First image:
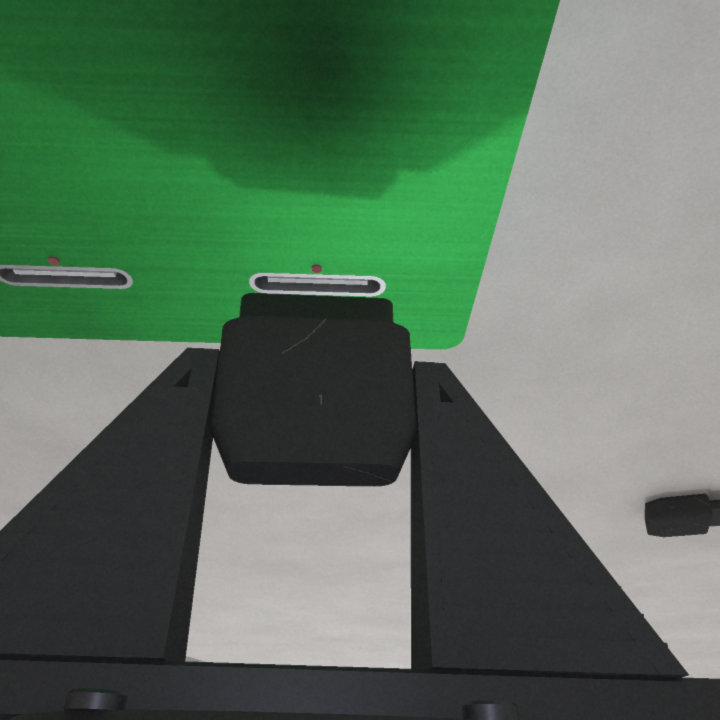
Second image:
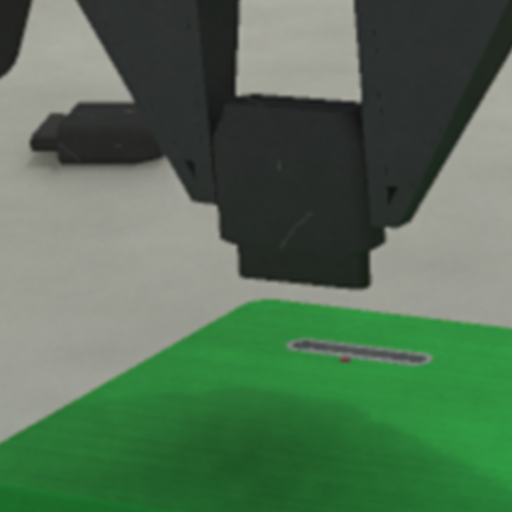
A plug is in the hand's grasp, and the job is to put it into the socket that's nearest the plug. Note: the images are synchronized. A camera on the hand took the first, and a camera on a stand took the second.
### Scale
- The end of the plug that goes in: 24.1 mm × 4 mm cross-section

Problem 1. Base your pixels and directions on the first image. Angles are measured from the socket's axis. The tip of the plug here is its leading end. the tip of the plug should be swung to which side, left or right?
right
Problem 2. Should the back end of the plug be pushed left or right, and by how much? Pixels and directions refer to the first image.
Left, 1.9°
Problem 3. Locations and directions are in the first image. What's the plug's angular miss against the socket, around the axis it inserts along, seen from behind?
3.4 degrees clockwise
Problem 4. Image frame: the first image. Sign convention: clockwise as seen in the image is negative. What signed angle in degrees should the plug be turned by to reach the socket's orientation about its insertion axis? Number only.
3.4
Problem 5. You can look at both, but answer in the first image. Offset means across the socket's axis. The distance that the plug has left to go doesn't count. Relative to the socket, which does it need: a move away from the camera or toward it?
away
